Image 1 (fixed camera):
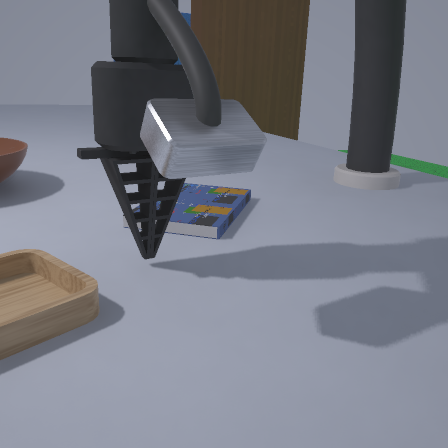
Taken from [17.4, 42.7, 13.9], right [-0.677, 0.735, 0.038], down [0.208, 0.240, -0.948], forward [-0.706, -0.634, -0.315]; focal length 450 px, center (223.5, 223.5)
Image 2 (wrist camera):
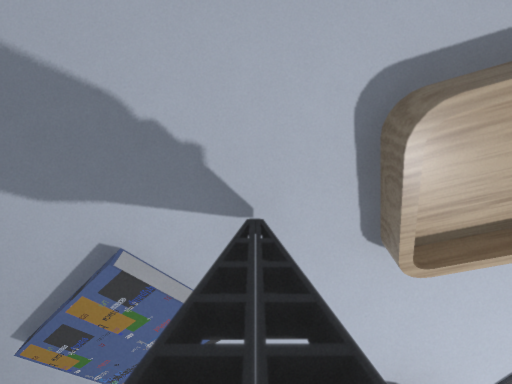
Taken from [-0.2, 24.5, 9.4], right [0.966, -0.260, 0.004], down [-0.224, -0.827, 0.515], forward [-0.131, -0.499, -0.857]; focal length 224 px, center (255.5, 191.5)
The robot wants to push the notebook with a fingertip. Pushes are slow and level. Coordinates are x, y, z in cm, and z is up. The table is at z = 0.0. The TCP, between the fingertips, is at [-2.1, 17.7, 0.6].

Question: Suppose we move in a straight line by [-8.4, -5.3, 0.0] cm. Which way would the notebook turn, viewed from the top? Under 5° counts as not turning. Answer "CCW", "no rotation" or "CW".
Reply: no rotation
